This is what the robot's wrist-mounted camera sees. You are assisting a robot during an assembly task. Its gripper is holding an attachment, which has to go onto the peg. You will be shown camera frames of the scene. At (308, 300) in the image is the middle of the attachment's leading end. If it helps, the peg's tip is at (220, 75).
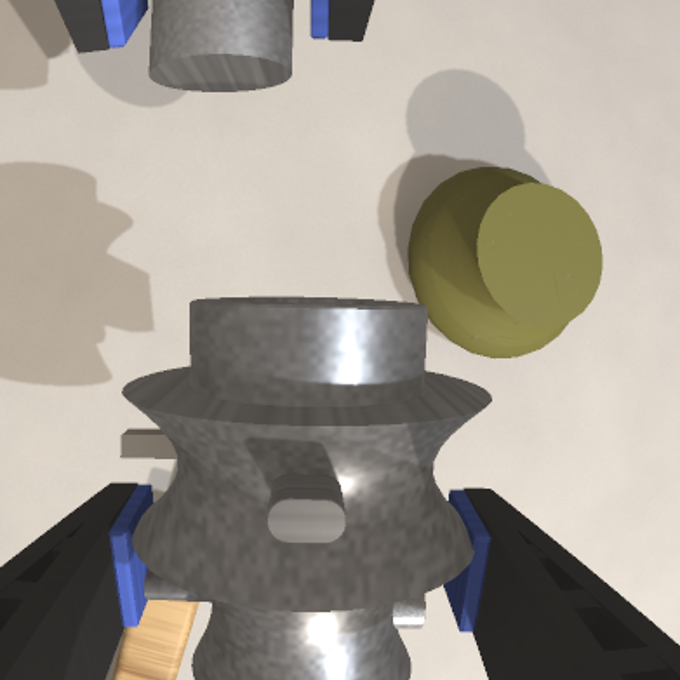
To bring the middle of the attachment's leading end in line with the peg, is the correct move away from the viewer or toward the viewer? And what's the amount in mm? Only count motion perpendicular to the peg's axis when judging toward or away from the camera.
away, 6.1 mm

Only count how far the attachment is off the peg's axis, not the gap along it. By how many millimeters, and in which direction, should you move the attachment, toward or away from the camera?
6.1 mm away from the camera

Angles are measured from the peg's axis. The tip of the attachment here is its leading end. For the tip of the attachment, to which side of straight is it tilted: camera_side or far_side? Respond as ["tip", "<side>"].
["tip", "far_side"]

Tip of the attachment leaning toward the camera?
No

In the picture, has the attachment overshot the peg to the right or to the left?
It has overshot to the right.

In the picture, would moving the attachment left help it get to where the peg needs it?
Yes
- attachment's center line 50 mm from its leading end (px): (301, 653)
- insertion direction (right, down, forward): [0.02, -0.94, -0.34]
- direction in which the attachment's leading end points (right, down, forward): [0.02, -0.95, -0.30]
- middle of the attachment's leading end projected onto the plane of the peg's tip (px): (313, 62)
